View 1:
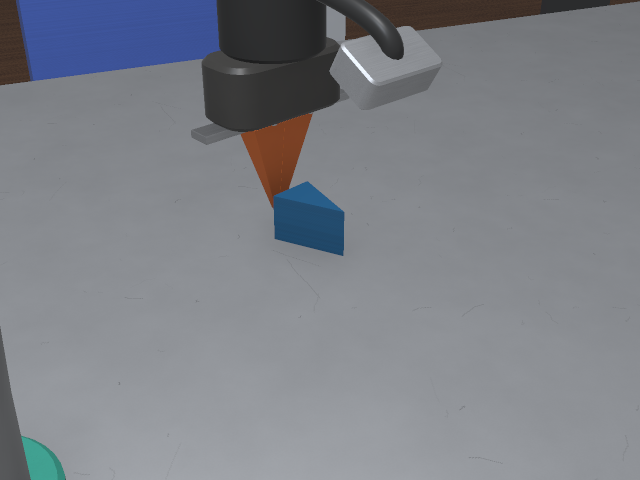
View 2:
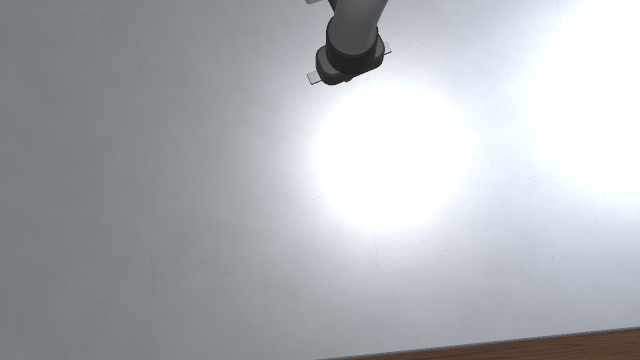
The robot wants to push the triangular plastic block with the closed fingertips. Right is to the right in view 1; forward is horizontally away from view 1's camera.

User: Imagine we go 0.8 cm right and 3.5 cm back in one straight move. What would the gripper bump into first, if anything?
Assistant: The triangular plastic block
